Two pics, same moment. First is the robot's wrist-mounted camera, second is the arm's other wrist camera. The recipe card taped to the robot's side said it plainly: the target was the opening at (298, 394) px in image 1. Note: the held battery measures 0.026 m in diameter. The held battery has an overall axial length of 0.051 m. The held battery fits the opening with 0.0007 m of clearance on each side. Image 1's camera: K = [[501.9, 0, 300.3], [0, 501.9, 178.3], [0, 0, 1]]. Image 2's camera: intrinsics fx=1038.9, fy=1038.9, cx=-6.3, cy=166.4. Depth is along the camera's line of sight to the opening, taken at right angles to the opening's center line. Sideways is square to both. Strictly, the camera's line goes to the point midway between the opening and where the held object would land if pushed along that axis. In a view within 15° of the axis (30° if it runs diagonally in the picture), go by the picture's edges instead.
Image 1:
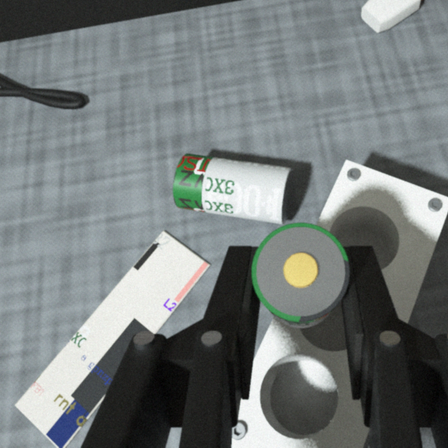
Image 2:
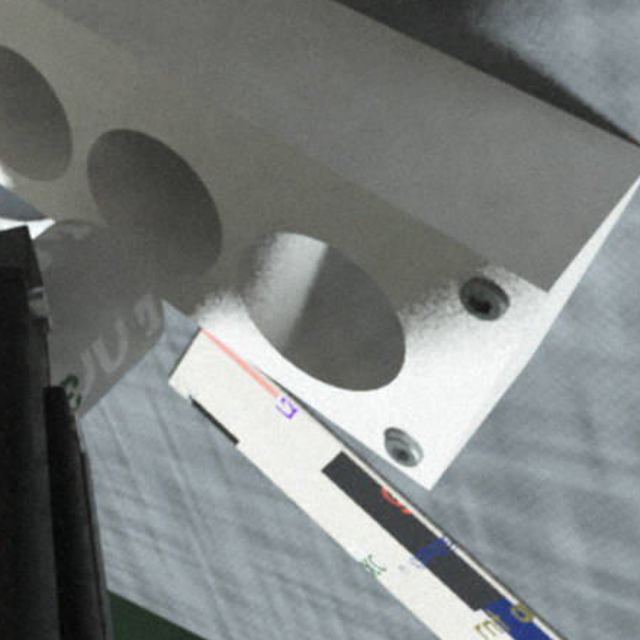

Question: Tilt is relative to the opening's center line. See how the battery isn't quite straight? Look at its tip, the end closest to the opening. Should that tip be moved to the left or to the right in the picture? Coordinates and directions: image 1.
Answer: Right
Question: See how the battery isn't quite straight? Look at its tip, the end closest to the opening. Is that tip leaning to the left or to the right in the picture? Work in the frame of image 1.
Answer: Left
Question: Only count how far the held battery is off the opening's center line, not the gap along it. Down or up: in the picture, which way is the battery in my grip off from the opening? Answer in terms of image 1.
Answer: up
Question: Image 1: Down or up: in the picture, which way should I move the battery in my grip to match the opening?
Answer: down
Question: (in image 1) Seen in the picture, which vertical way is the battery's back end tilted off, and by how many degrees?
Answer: Down, 6°
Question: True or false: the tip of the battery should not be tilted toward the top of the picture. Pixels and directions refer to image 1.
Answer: True
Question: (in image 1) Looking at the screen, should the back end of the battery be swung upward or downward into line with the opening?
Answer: upward
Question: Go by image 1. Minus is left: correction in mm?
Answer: -1 mm
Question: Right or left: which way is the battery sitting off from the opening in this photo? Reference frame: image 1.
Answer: right
